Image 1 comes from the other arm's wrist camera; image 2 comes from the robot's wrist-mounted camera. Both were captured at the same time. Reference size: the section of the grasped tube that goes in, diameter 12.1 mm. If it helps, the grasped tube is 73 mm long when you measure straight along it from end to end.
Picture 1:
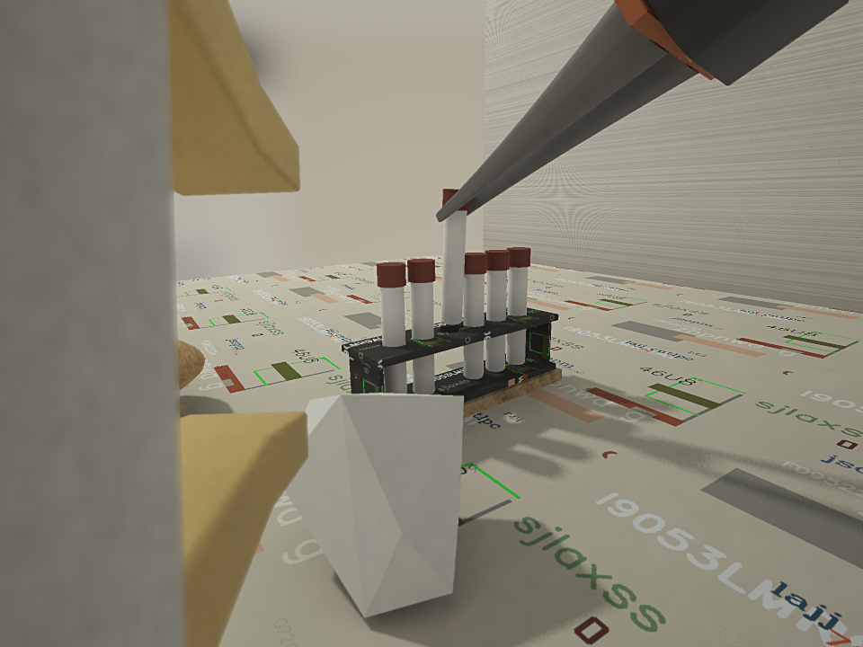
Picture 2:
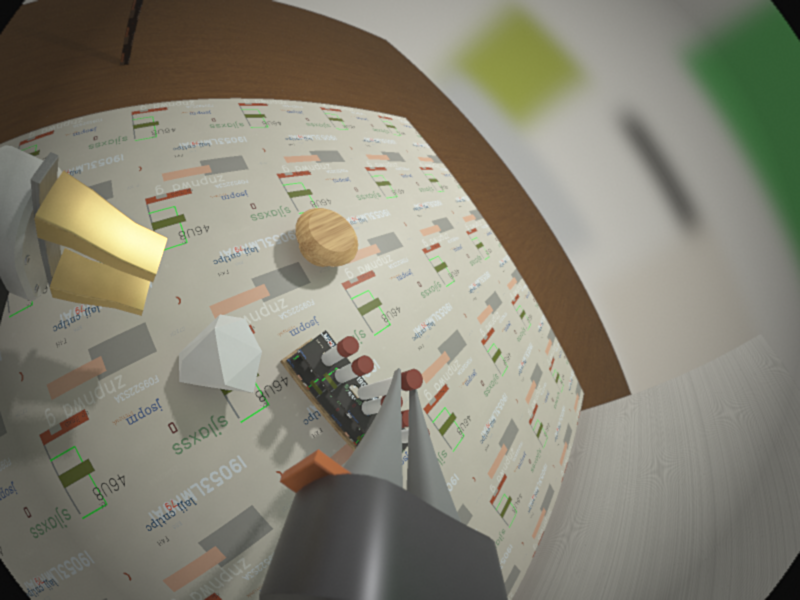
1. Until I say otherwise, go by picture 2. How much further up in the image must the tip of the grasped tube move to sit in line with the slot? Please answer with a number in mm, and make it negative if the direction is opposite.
3.1
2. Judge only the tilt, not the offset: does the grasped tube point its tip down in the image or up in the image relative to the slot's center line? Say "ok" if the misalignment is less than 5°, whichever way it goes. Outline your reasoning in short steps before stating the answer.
Tip at (363, 393)
50 mm back along its center line: (395, 384)
If it were straight, that would be at (396, 381)
The difference has a component of 2.1 px down in the image
At about 1.32 px/mm, that's 2.1 / 1.32 = 1.6 mm
Its tail end leans asin(1.6 / 50) = 2° that way, so its tip points up in the image
Answer: ok
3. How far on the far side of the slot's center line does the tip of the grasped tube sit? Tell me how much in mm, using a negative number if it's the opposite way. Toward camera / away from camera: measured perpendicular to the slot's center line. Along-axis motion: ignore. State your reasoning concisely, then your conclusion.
Picture 2: tip at (363, 393), slot at (355, 392)
Picture 1: tip at (451, 321), slot at (449, 329)
Let g be the gap along the axis, d the offset away from picture 2's camera, and s the offset downward in picture 2
s ≈ 3.1 mm
In picture 2 it looks 6.1 mm out along the axis: 0.52 g + 0.86 d - 0.01 s = 6.1
In picture 1 it looks 4.4 mm out along the axis: 0.96 g + 0.26 d + 0.08 s = 4.4
Solving: g = 2.9 mm, d = 5.4 mm
Answer: 5.4
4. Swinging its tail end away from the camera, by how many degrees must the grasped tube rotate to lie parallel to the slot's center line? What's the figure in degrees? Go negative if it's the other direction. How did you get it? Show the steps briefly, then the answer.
Tip at (363, 393)
50 mm back along its center line: (395, 384)
If it were straight, that would be at (396, 381)
The difference has a component of 2.2 px towards the camera
At about 1.04 px/mm, that's 2.2 / 1.04 = 2.1 mm
Its tail end leans asin(2.1 / 50) = 2° that way, so its tip points away from the camera
Answer: 2
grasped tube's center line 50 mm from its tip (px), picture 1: (454, 233)
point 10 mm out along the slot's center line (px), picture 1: (449, 312)
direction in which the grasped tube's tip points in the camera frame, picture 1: [-0.02, 0.96, 0.28]
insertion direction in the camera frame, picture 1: [0.02, 0.97, 0.25]
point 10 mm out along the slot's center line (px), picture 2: (360, 390)
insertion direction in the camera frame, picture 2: [-0.60, 0.42, 0.68]
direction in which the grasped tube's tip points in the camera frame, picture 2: [-0.58, 0.39, 0.72]
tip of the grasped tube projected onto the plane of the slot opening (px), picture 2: (361, 393)
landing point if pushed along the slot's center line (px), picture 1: (451, 326)
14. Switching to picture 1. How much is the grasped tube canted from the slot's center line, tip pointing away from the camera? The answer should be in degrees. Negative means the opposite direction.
2
